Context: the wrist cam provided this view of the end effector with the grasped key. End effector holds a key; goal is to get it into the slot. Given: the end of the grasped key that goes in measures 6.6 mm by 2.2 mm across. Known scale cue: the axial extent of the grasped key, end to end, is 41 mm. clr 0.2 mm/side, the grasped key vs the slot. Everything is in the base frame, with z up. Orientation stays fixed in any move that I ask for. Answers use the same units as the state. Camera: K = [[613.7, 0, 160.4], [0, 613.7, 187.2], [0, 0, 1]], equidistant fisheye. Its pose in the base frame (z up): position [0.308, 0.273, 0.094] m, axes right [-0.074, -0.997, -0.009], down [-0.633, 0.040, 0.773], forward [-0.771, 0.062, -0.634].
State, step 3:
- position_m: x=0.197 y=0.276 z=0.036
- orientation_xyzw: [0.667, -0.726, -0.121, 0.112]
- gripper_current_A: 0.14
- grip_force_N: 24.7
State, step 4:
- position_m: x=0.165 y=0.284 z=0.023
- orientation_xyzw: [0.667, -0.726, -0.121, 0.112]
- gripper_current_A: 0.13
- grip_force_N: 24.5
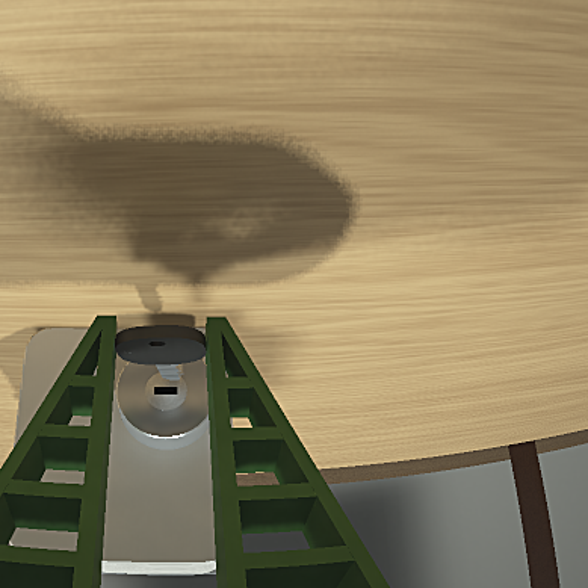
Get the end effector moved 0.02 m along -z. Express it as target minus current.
x=0.000 y=0.000 z=-0.020
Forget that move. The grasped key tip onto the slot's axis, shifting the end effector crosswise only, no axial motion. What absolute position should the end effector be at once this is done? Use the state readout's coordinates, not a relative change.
x=0.165 y=0.287 z=0.026
